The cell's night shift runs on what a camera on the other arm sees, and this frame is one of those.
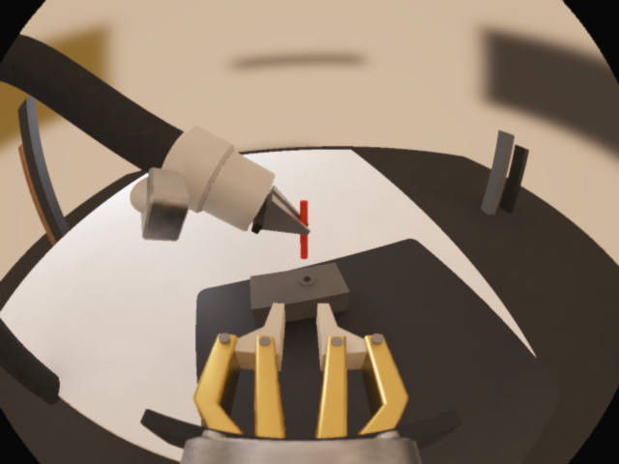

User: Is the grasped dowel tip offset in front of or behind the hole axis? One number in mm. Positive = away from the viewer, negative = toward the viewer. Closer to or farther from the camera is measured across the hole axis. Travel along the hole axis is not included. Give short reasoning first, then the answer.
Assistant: Bottom at (304, 257), hole at (307, 279)
Gap along the axis ≈ 24.1 mm
Pushed straight in, it lands at (304, 275)
Its miss has a component of 4.0 px away from the viewer
Scale that way ≈ 0.66 px/mm
Offset = 4.0 / 0.66 = 6.1 mm
Answer: 6.1
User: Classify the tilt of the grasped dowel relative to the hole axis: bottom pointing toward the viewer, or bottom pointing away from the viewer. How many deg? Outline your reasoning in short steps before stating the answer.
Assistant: Bottom at (304, 257)
50 mm back along its center line: (303, 207)
If it were straight, that would be at (302, 212)
The difference has a component of 6.2 px away from the viewer
At about 0.5 px/mm, that's 6.2 / 0.5 = 12.4 mm
Its rear end leans asin(12.4 / 50) = 14° that way, so its bottom points toward the viewer
Answer: 14° toward
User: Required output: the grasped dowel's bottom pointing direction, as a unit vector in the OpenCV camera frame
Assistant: [0.00, 0.95, 0.32]
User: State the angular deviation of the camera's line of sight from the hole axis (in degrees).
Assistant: 45
